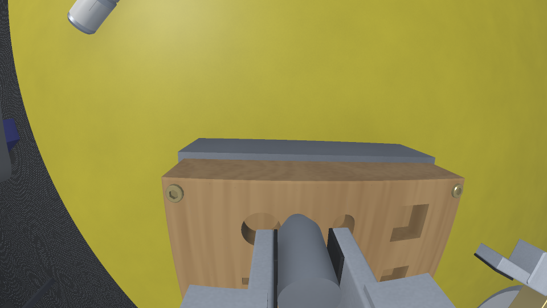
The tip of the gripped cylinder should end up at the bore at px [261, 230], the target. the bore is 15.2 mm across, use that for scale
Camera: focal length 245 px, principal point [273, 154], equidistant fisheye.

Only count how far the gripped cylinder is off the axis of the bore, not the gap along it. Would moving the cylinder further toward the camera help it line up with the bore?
No
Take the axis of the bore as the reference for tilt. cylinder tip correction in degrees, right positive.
-3
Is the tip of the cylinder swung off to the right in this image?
Yes.
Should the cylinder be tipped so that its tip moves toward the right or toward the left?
Its tip should move toward the left.
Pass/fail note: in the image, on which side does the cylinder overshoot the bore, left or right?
Right
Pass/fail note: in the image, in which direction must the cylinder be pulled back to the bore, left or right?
Left
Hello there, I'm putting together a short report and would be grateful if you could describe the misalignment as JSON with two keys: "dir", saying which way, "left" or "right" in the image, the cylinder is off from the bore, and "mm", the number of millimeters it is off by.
{"dir": "right", "mm": 13.5}
